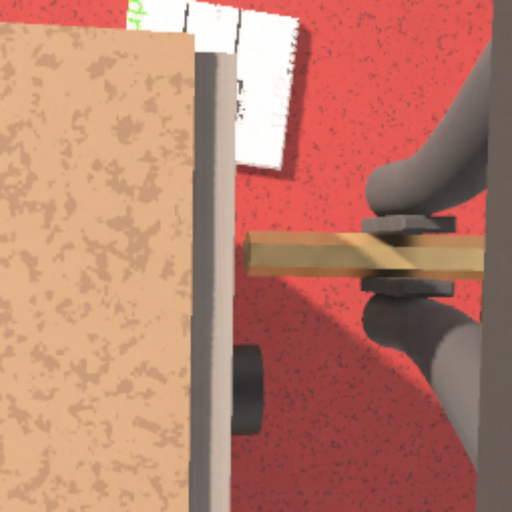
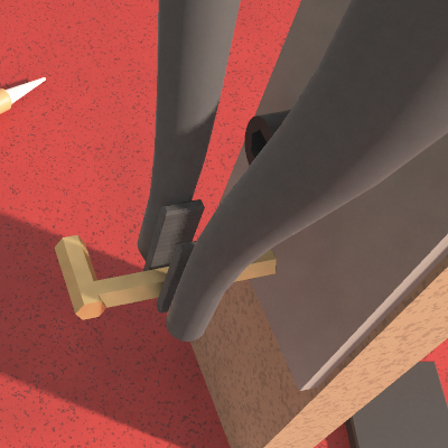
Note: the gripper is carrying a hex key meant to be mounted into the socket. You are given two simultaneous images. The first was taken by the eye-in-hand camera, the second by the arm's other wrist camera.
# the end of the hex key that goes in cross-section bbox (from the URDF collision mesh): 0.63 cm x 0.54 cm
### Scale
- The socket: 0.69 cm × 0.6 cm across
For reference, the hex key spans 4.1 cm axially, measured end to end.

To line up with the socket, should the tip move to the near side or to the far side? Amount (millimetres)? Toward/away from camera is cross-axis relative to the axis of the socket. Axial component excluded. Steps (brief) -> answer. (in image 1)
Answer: Image 1: tip at (245, 253), socket at (257, 389)
Image 2: tip at (270, 260), socket at (258, 146)
Let g be the gap along the axis, d the offset away from image 1's camera, and s the offset downward in image 1
s ≈ -18.2 mm
In image 1 it looks -1.7 mm out along the axis: 0.99 g - 0.15 d - 0.01 s = -1.7
In image 2 it looks 22.4 mm across the axis (down is positive): 0.57 d - 0.82 s = 22.4
Solving: g = 0.1 mm, d = 13.1 mm
Answer: 13.1 mm to the near side
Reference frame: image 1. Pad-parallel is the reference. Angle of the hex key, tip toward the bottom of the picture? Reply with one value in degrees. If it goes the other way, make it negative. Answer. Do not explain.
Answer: 0
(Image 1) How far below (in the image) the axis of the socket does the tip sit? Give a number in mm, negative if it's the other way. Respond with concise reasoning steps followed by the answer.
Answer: Tip at (245, 253), socket at (257, 389)
Gap along the axis ≈ 0.1 mm
Pushed straight in, it lands at (244, 253)
Its miss has a component of 136.3 px toward the top of the picture
Scale that way ≈ 7.48 px/mm
Offset = 136.3 / 7.48 = 18.2 mm
Answer: -18.2
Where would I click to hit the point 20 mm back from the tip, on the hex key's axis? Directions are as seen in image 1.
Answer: (384, 256)
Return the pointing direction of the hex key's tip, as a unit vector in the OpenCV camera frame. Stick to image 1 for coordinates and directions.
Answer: [-0.98, 0.00, -0.19]
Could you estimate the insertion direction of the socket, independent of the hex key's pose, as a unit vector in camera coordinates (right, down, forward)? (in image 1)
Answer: [-0.98, 0.00, -0.19]
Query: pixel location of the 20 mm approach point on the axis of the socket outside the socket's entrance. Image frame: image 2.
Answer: (159, 164)
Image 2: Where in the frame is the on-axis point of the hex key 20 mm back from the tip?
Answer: (174, 279)
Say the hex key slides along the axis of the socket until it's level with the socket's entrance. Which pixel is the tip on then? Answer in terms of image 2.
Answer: (271, 260)
